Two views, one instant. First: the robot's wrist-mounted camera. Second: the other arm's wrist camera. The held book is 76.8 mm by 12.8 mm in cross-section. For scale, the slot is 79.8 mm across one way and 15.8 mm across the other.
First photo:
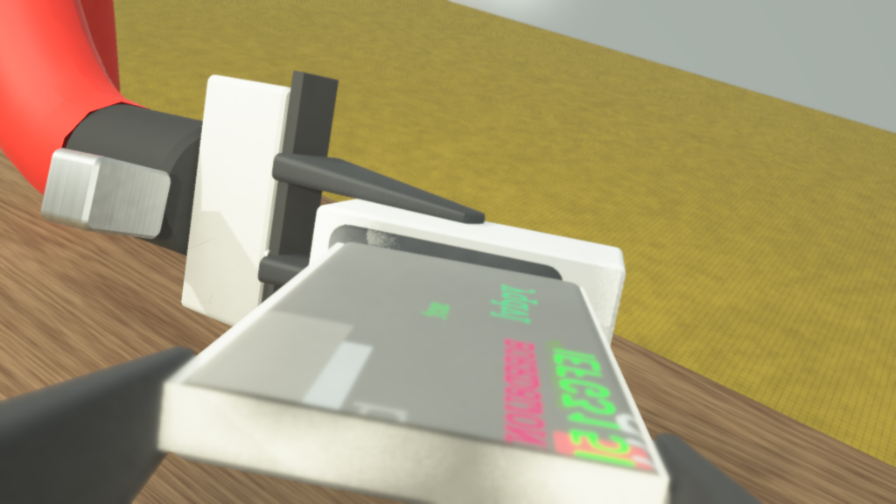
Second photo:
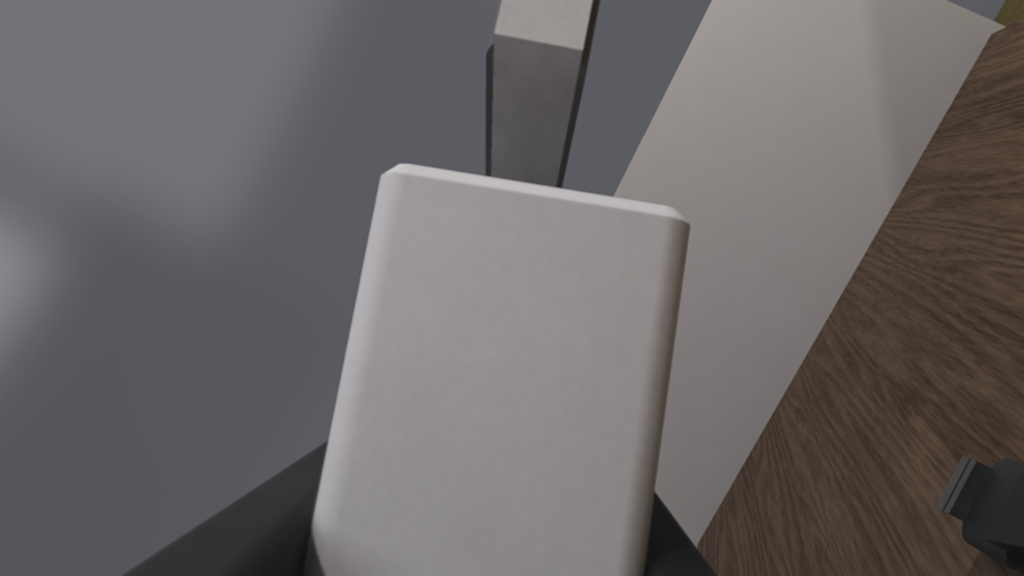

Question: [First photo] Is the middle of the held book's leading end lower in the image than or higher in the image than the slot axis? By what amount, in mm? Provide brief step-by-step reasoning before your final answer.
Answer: Tip at [458, 282], slot at [442, 267]
Gap along the axis ≈ 16.6 mm
Pushed straight in, it lands at [467, 273]
Its miss has a component of 5.6 px down in the image
Scale that way ≈ 3.02 px/mm
Offset = 5.6 / 3.02 = 1.9 mm
Answer: Lower, 1.9 mm

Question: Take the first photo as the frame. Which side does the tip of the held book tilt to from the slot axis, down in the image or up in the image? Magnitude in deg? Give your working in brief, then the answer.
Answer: Tip at [458, 282]
50 mm back along its center line: [446, 328]
If it were straight, that would be at [419, 316]
The difference has a component of 11.2 px down in the image
At about 4.06 px/mm, that's 11.2 / 4.06 = 2.8 mm
Its tail end leans asin(2.8 / 50) = 3° that way, so its tip points up in the image
Answer: Up, 3 degrees

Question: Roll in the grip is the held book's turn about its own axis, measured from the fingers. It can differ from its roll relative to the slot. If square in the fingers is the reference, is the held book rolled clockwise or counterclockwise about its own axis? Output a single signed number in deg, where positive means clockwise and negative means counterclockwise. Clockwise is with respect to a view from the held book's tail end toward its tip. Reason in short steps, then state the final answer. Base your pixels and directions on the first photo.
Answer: Across its tip, its midline runs from [335, 259] to [582, 305]
Square in the fingers, that would run from [335, 259] to [582, 305]
So it's rolled about 0°
Answer: 0

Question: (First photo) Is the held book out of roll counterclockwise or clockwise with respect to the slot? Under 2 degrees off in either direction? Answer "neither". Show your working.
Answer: Across its tip, its midline runs from [335, 259] to [582, 305]
Matched to the slot, that would run from [335, 259] to [582, 305]
So it's rolled about 0°
Answer: neither

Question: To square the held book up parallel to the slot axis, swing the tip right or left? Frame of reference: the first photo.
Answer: Right

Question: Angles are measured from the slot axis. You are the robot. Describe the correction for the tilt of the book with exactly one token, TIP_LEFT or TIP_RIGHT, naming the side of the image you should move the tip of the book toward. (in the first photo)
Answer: TIP_RIGHT
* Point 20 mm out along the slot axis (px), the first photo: [428, 277]
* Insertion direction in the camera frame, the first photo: [0.20, -0.13, 0.97]
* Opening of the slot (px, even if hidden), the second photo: [505, 265]
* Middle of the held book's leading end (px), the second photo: [524, 176]
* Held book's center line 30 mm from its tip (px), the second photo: [556, 19]
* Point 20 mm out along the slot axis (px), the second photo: [526, 138]
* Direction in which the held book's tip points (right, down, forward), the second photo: [-0.19, 0.94, -0.30]
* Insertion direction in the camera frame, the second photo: [-0.16, 0.97, -0.16]
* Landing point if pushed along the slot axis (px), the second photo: [507, 276]
